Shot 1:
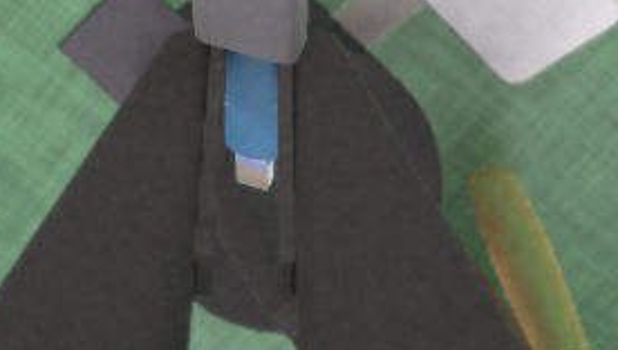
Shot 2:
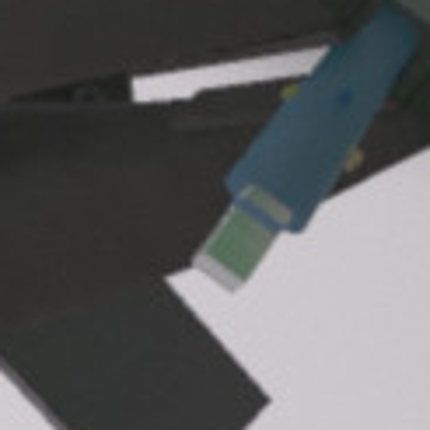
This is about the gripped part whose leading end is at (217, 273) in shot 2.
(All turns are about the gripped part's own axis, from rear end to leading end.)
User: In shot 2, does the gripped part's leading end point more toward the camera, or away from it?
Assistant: toward
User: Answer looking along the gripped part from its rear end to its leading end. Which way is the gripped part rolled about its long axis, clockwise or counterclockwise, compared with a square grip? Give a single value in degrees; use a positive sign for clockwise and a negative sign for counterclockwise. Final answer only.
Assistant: +19
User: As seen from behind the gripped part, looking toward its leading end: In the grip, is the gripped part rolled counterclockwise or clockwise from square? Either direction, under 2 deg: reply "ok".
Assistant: clockwise
